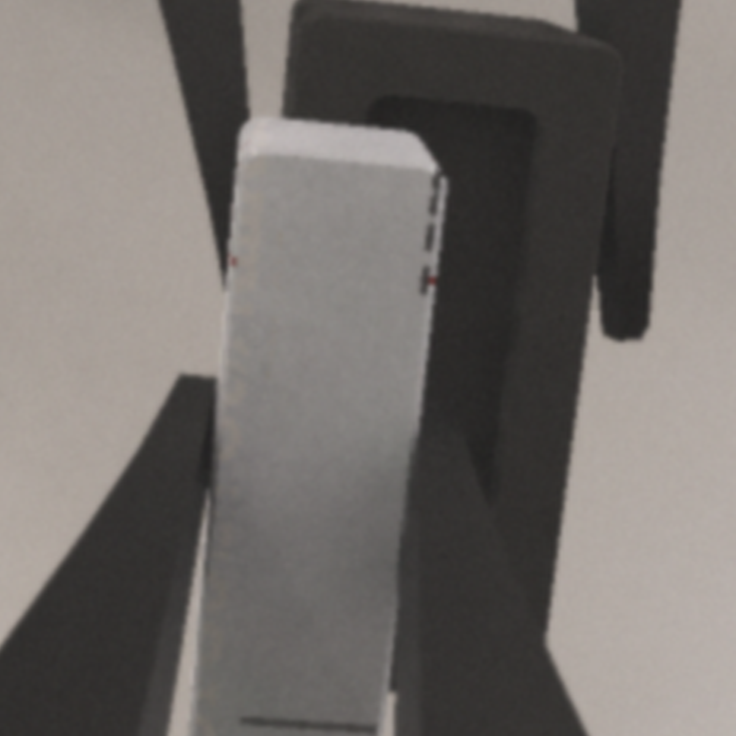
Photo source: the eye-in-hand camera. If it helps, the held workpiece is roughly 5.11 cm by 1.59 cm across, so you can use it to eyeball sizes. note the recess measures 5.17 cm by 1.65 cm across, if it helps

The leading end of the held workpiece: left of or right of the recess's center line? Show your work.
Leading end at (305, 410), recess at (426, 375)
Gap along the axis ≈ 10.7 mm
Pushed straight in, it lands at (302, 381)
Its miss has a component of 124.4 px left
Scale that way ≈ 10.57 px/mm
Offset = 124.4 / 10.57 = 11.8 mm
Answer: left
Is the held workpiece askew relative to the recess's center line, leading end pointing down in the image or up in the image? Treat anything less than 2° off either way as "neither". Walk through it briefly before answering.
Leading end at (305, 410)
20 mm back along its center line: (312, 473)
If it were straight, that would be at (312, 472)
The difference has a component of 1.2 px down in the image
At about 12.11 px/mm, that's 1.2 / 12.11 = 0.1 mm
Its tail end leans asin(0.1 / 20) = 0° that way
Answer: neither
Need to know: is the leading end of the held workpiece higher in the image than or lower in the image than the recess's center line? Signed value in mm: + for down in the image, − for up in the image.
0.4
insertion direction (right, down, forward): [-0.09, -0.25, 0.96]
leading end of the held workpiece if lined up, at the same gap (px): (437, 402)
